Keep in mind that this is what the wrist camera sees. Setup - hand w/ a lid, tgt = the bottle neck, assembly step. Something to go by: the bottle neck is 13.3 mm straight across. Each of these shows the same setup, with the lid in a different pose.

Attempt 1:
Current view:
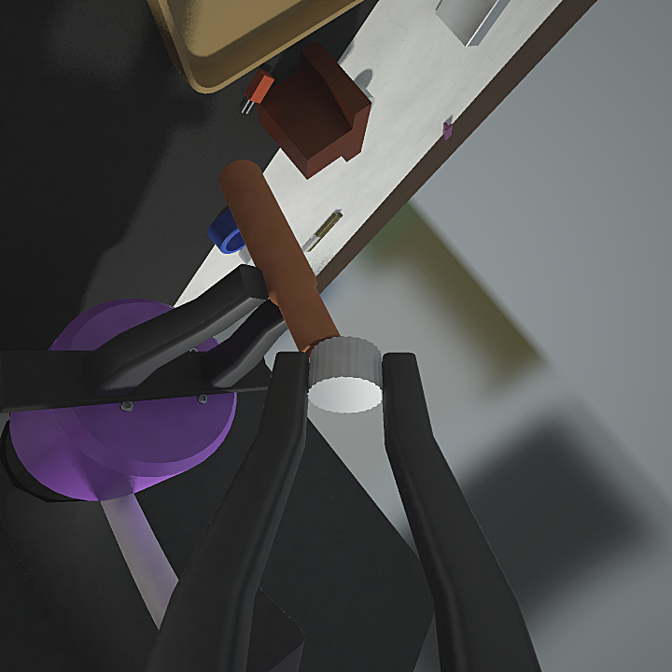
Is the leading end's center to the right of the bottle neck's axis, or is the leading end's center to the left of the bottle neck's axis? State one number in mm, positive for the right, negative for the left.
5
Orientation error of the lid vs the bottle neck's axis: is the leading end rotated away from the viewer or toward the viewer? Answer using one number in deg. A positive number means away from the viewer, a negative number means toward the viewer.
17
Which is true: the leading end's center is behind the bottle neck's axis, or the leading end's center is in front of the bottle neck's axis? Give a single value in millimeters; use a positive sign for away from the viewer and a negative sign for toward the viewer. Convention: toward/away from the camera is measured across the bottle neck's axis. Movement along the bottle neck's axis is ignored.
-3
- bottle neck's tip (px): [321, 347]
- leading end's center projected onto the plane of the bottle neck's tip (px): [335, 337]

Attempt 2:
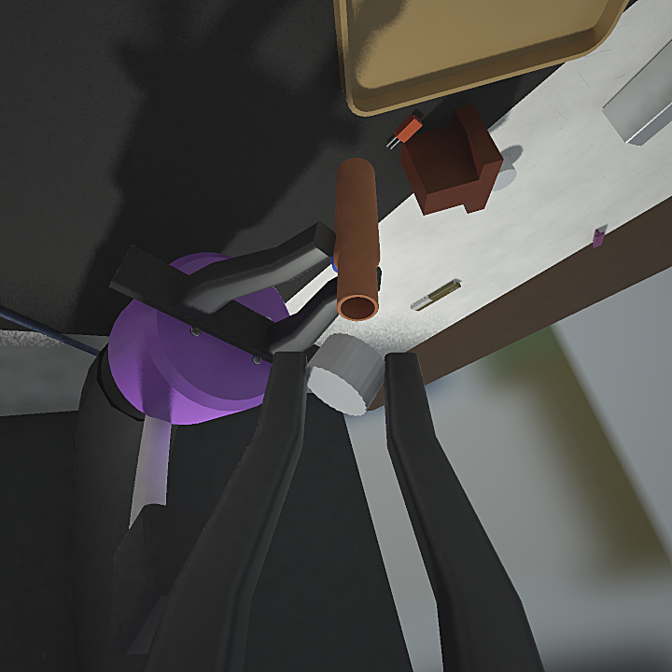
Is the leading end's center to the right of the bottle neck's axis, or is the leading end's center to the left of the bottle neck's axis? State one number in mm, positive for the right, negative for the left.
-1
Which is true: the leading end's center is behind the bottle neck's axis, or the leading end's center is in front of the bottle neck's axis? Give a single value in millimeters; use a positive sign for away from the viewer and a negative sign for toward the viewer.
0
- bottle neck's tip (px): [357, 308]
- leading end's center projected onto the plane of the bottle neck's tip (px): [355, 308]

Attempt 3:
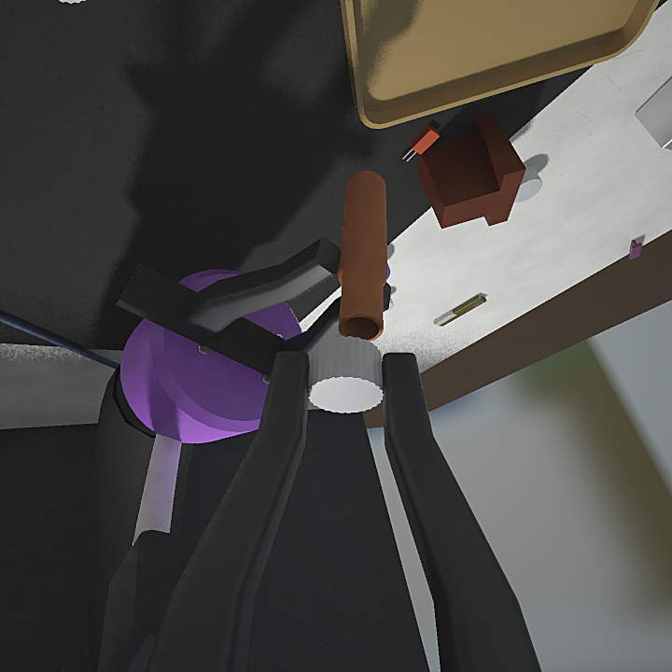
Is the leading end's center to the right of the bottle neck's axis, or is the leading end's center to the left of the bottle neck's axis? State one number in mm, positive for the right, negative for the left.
-4
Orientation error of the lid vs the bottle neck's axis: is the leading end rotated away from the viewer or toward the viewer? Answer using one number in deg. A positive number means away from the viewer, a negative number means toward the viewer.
-2
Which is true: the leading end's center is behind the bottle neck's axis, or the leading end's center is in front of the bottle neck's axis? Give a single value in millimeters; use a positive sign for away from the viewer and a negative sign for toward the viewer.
3
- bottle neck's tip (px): [360, 329]
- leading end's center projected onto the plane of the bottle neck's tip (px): [347, 334]

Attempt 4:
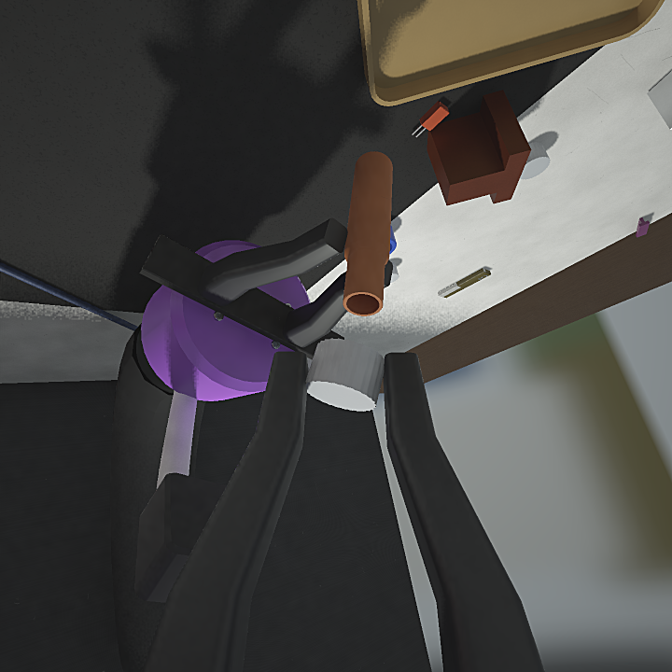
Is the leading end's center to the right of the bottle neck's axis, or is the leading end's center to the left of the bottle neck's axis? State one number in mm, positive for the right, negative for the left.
-2
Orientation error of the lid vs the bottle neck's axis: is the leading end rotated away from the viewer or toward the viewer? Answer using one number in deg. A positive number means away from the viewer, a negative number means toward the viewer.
-7
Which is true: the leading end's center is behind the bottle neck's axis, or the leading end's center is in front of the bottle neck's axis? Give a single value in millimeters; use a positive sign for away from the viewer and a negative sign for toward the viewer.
-5
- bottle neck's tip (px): [362, 304]
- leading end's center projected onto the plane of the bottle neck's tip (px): [356, 293]

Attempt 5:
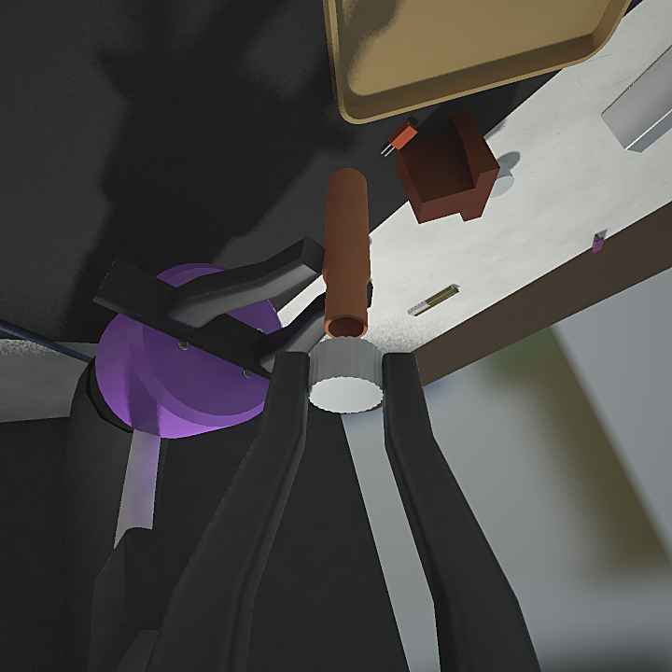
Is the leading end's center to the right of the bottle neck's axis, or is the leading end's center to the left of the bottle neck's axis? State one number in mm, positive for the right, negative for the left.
0
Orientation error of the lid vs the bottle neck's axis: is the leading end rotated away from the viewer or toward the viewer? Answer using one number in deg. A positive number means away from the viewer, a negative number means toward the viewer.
0
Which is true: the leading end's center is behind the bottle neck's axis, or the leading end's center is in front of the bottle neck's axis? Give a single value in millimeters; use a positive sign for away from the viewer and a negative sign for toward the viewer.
0
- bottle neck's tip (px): [346, 328]
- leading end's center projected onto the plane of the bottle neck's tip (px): [346, 328]
